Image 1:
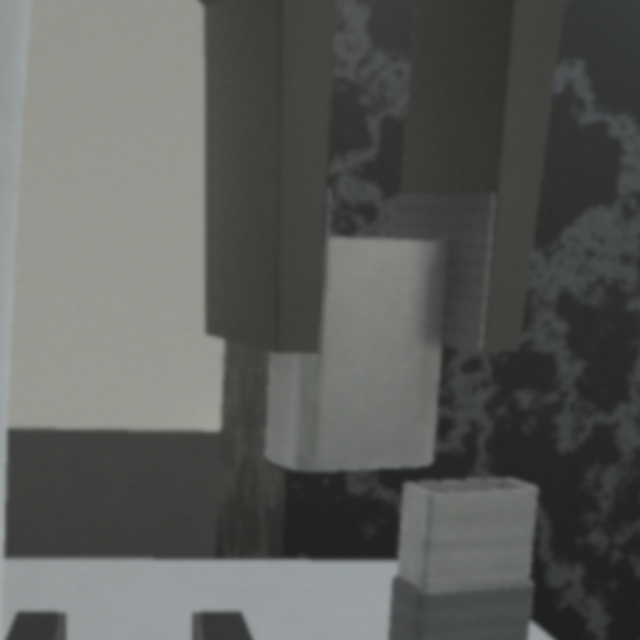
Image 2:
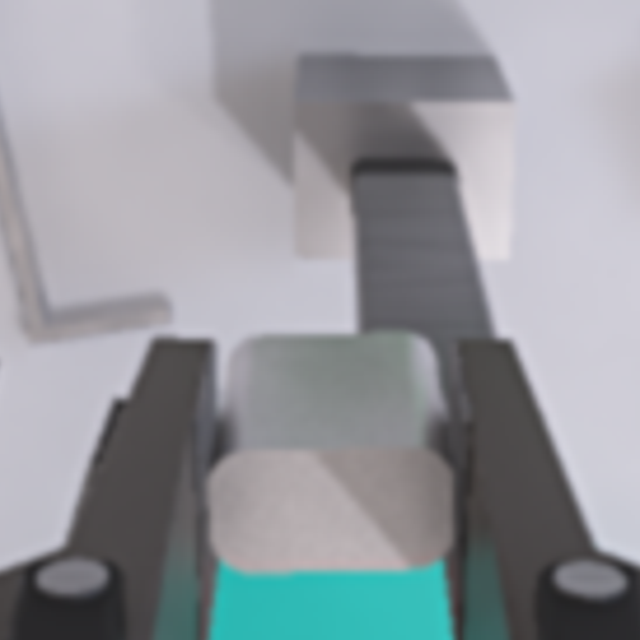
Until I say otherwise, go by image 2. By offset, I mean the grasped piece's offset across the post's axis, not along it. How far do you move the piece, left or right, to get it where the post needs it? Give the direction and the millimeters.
11.1 mm right
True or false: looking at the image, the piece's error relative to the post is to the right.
False
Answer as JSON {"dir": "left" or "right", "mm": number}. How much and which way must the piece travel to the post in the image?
{"dir": "right", "mm": 11.1}
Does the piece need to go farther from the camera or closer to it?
Farther from the camera, by 11.8 mm.
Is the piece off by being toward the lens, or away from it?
Toward the lens, 11.8 mm.
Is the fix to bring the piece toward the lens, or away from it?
Away from the lens, 11.8 mm.
